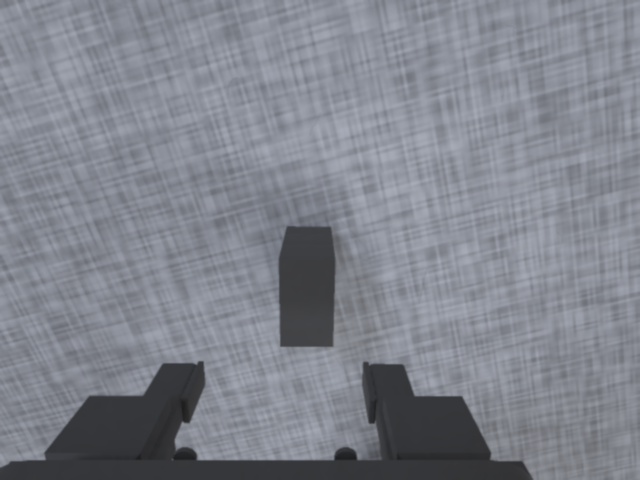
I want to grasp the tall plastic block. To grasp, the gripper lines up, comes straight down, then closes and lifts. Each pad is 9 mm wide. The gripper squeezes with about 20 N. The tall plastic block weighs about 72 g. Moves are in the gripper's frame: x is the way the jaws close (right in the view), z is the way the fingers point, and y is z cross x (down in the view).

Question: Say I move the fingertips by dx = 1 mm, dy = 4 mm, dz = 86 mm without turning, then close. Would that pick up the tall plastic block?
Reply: Yes.

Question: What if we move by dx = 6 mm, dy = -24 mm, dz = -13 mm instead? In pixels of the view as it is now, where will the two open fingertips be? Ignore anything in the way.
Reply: (209, 329) and (391, 330)

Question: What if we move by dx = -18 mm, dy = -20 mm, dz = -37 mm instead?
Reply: (81, 395) and (306, 396)

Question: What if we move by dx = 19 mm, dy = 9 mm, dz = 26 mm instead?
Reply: (269, 352) and (400, 353)

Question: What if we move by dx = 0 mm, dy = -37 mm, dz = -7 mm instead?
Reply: (190, 279) and (369, 280)

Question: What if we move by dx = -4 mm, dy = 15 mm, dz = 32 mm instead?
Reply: (218, 357) and (343, 358)

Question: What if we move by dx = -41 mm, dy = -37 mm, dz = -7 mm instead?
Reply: (51, 278) and (231, 279)

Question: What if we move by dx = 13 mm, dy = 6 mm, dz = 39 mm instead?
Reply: (259, 329) and (382, 330)
